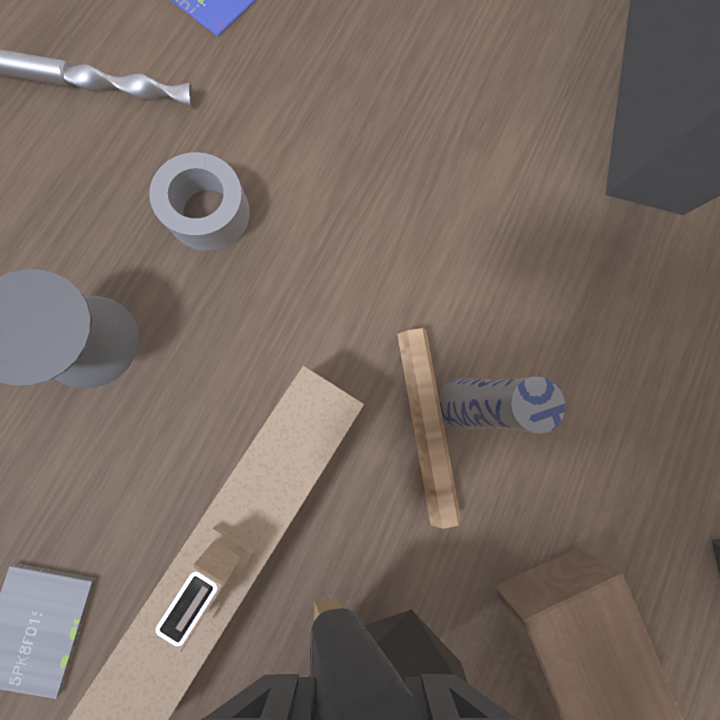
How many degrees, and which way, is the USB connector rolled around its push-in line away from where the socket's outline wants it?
33° counterclockwise.
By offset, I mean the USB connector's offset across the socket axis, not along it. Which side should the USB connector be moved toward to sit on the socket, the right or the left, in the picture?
left
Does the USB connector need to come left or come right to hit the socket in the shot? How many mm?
Left, 28.5 mm
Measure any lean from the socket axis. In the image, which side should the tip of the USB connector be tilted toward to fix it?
Right
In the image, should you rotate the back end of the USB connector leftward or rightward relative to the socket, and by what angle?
Leftward, 4°
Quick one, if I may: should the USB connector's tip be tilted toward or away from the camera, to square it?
Toward
